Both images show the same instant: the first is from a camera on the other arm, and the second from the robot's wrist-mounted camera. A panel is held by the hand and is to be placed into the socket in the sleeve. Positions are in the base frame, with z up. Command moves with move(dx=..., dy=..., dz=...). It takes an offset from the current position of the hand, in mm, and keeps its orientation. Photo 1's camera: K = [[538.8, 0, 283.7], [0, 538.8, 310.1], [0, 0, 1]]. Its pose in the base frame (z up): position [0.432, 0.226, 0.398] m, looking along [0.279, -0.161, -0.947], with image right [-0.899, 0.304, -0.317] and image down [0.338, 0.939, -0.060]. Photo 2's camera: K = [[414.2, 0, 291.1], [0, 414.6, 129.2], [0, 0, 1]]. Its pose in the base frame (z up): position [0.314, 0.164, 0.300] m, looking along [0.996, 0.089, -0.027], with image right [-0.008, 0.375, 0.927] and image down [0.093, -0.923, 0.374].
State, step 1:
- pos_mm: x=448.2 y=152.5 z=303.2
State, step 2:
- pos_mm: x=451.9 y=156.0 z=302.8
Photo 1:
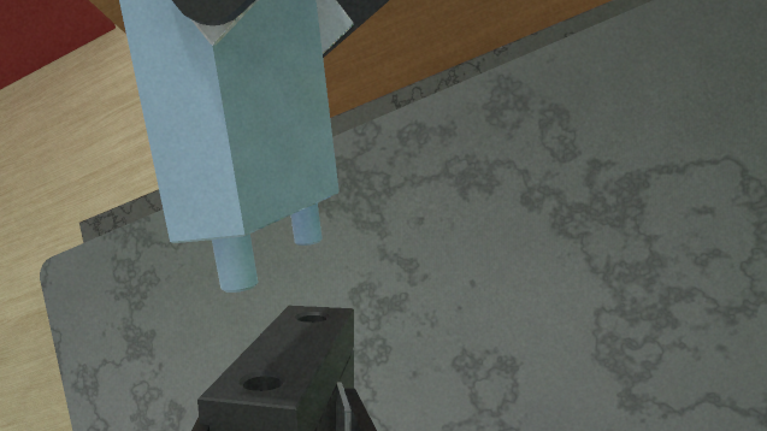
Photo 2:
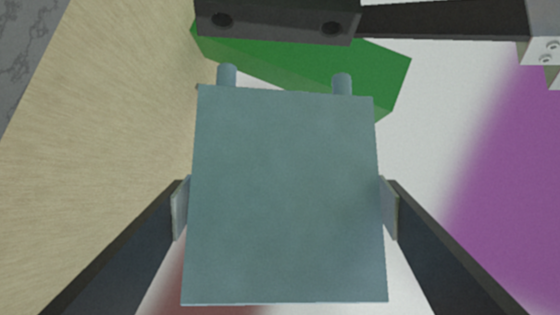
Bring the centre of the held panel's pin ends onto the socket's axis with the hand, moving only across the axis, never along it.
move(dx=-1.2, dy=-0.8, dz=-3.2)
